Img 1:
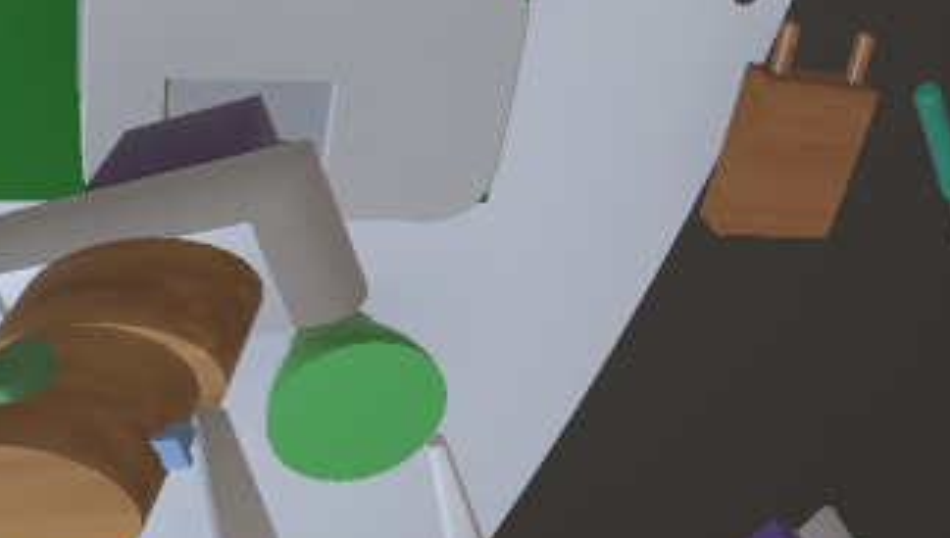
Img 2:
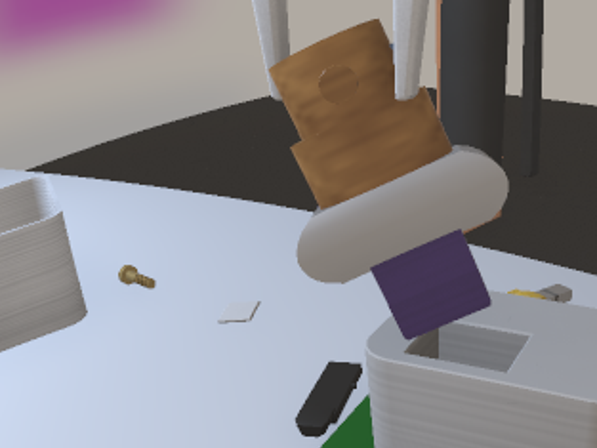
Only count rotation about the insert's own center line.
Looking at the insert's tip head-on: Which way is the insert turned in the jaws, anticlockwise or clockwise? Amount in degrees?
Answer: clockwise, 28°

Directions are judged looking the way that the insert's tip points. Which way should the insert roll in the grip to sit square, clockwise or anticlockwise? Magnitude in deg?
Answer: clockwise, 28°
